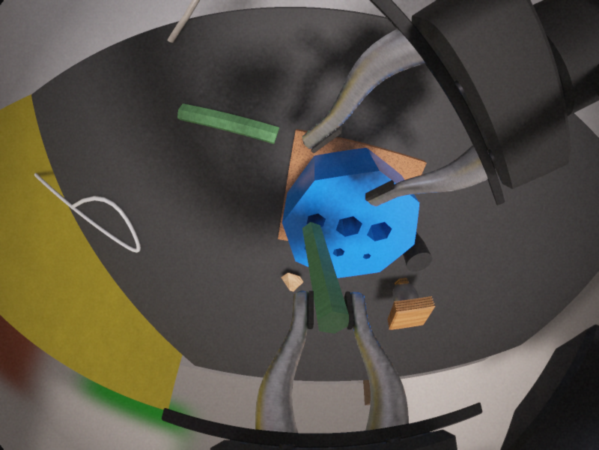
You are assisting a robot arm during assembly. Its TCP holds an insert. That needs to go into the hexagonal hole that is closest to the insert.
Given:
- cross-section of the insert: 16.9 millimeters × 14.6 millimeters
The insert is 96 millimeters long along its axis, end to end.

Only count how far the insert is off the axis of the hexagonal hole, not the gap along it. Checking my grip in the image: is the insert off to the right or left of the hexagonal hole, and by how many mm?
Left, 3.4 mm

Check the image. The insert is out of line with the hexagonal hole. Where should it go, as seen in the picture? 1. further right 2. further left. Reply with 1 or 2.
1

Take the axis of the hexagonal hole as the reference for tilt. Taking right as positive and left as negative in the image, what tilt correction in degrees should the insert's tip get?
7°

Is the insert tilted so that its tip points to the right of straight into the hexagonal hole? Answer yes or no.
no

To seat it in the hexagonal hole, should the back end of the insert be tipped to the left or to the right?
left

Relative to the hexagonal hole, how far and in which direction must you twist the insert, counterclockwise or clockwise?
Twist it 18° clockwise.

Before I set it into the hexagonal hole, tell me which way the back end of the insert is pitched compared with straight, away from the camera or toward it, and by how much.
Toward the camera by 14°

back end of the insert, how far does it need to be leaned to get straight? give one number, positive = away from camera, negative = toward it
+14°

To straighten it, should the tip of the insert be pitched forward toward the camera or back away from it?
The tip should be pitched forward toward the camera.
